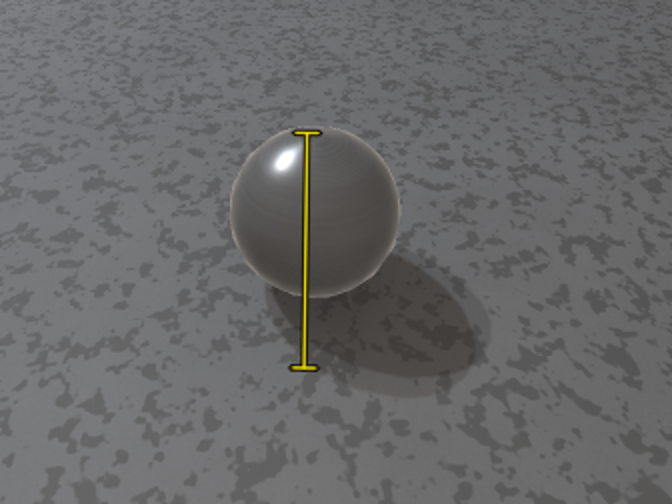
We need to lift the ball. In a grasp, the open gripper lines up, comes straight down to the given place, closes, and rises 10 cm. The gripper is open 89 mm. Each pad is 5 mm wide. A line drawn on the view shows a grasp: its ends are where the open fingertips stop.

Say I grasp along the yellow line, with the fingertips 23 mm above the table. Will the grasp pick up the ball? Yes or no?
Yes
